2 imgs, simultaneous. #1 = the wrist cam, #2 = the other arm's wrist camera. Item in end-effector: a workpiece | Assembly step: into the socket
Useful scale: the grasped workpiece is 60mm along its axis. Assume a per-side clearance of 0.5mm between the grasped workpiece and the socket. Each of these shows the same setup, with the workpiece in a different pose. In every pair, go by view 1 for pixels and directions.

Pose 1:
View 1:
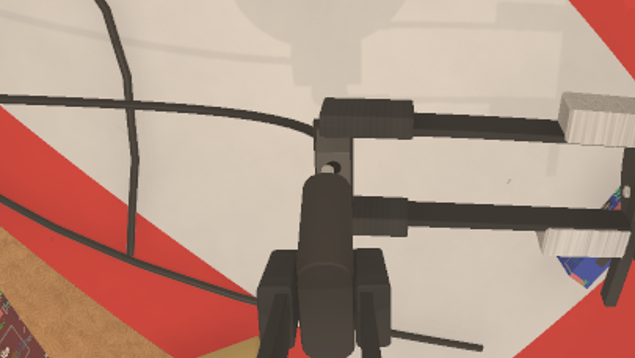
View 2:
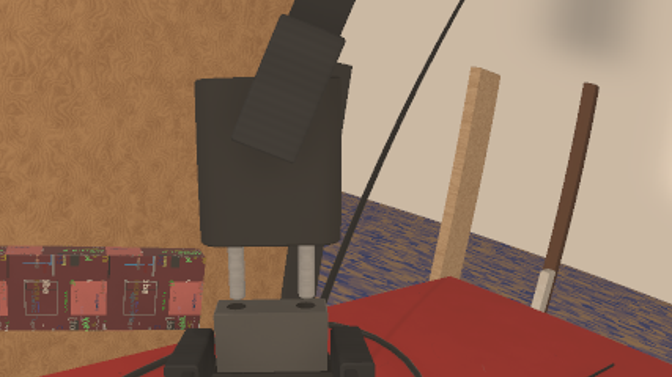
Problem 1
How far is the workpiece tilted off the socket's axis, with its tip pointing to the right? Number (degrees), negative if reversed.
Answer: 0

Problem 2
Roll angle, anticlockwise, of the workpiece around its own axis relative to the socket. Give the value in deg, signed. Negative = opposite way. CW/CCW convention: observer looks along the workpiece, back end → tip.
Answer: 0

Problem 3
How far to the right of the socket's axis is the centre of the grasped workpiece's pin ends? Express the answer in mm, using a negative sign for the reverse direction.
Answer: -1.9
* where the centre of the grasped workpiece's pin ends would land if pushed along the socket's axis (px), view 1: (328, 190)
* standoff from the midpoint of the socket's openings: 1.8 mm

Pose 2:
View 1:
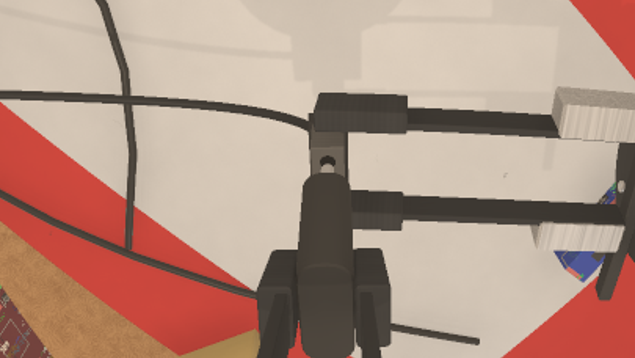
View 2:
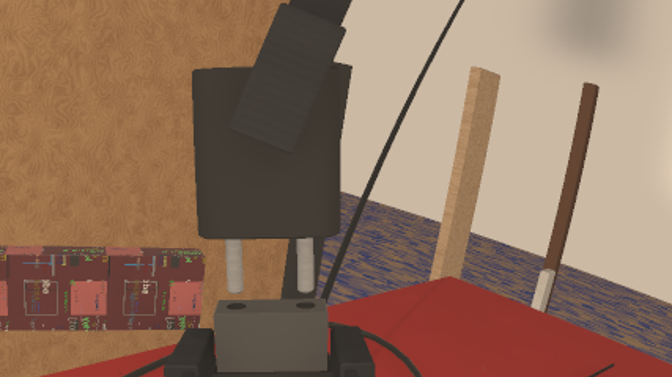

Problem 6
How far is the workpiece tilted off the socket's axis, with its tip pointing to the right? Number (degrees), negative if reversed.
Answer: 0

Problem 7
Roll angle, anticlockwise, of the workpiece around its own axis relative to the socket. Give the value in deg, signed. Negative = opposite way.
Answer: 0

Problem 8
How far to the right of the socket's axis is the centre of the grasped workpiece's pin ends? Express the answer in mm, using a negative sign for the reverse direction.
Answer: 0.0
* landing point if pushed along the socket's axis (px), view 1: (328, 185)
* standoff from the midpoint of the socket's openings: 4.2 mm

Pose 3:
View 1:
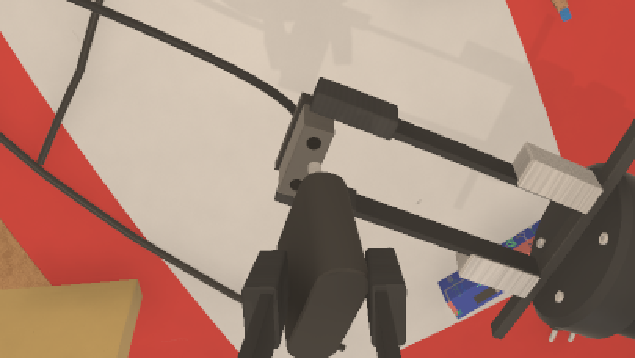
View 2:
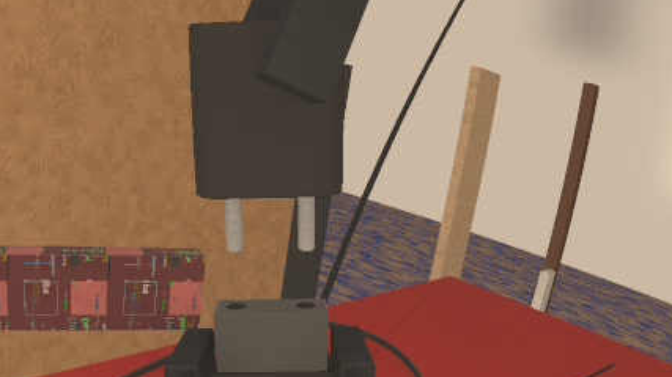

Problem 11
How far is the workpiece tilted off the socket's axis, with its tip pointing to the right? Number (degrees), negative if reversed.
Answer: -6

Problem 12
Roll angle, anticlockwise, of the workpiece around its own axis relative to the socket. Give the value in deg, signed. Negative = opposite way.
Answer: +1

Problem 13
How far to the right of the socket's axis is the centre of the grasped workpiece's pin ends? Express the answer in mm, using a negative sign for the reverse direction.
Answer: +0.1
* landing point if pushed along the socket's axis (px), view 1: (305, 163)
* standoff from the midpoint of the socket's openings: 15.8 mm

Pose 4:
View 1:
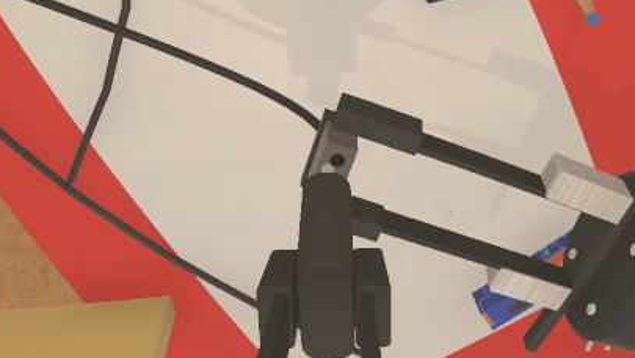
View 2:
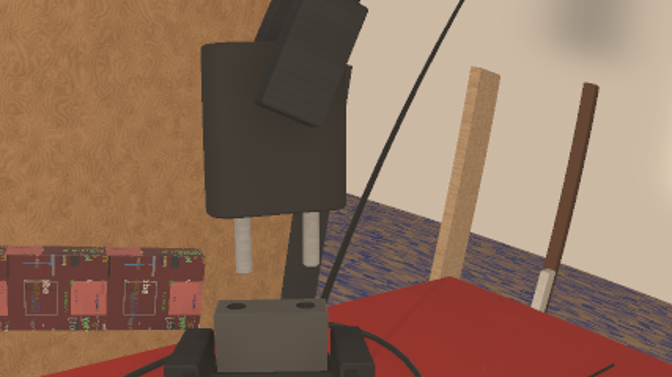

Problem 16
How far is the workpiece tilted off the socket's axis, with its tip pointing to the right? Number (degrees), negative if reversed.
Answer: 0

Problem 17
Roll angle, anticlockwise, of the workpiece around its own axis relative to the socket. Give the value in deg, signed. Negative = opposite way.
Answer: +19

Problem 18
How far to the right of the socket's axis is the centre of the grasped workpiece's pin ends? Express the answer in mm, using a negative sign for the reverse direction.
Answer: -0.3
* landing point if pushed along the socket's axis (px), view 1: (328, 176)
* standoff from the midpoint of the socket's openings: 10.2 mm
